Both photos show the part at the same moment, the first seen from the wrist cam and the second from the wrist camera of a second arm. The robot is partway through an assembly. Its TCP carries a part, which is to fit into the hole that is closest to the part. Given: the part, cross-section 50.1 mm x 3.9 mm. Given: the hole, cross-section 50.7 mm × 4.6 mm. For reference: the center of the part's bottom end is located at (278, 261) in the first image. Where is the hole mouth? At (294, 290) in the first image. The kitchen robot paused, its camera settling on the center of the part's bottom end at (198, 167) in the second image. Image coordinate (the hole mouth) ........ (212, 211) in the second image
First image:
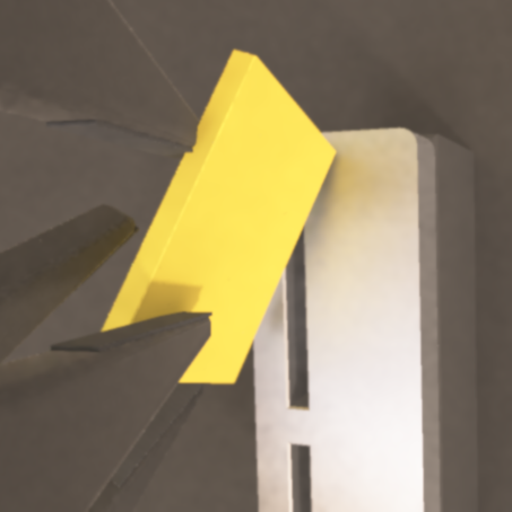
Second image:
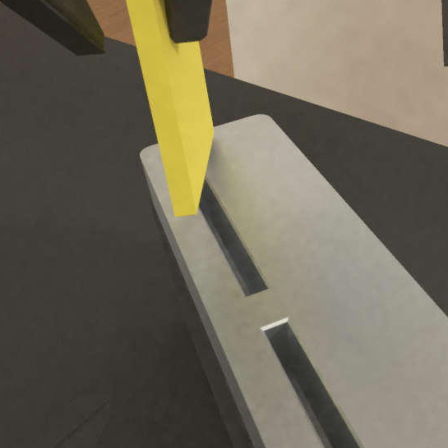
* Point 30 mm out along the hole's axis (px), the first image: (219, 314)
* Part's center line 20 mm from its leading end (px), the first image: (233, 239)
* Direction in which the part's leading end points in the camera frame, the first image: [0.25, 0.22, 0.94]
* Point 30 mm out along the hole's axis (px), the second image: (190, 87)
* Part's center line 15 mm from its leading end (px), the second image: (185, 99)
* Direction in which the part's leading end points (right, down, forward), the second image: [0.15, 0.88, 0.45]
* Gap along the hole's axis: 7.6 mm
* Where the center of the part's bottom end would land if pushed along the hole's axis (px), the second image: (203, 193)
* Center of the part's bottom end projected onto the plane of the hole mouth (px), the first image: (294, 258)

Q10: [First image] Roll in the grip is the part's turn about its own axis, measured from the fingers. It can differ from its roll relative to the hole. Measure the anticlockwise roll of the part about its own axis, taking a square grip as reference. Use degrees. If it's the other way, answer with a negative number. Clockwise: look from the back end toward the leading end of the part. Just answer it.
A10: -20.8

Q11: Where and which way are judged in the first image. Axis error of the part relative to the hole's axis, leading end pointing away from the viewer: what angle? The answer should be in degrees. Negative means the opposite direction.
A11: 7.1

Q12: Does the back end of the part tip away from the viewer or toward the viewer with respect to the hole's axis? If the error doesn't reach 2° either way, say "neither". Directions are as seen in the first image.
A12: Toward

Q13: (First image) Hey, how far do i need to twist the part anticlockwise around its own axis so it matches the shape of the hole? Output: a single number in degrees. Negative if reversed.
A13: 20.3

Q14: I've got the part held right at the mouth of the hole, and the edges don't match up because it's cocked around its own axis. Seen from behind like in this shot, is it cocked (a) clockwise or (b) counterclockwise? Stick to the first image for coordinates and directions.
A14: a

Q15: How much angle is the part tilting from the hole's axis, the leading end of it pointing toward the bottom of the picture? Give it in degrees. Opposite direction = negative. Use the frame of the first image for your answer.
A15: 14.8

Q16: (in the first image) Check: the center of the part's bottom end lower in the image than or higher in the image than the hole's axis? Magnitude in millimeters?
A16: Higher, 6.6 mm

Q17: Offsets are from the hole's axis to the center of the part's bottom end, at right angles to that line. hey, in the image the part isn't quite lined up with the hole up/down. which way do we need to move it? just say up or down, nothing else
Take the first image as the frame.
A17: down

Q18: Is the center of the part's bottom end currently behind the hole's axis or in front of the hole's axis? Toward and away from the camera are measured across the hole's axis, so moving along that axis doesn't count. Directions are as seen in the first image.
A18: In front

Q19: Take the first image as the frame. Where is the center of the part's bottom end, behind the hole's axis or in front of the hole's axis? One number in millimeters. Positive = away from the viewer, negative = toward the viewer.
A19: -1.8

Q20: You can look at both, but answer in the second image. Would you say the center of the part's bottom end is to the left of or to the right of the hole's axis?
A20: Left
